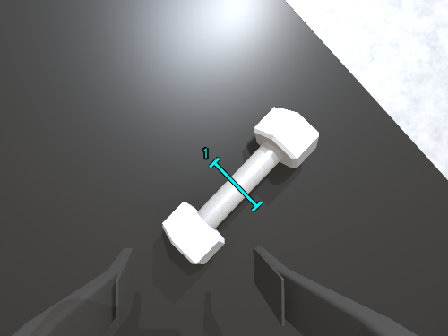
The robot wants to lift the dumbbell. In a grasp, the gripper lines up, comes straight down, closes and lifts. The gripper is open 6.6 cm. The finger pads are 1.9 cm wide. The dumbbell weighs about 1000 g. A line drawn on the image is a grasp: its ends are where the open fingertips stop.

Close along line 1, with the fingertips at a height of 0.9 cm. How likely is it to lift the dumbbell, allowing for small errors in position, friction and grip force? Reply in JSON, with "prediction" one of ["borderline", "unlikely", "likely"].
{"prediction": "likely"}
